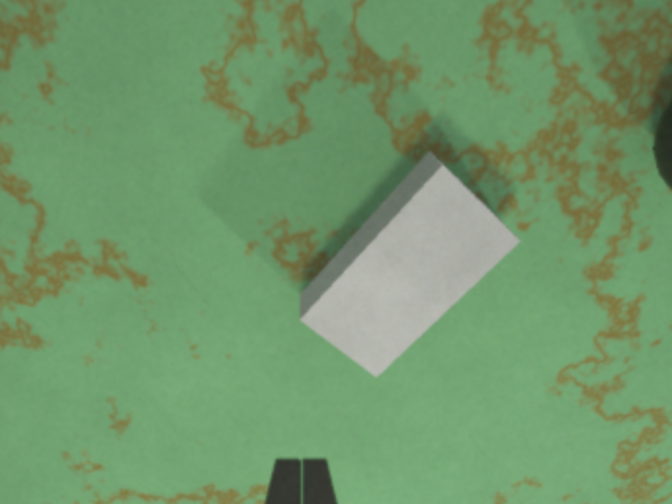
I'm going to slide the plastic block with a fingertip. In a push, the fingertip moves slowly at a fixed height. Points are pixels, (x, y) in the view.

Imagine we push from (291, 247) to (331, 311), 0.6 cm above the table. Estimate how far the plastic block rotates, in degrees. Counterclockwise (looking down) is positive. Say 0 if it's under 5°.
25
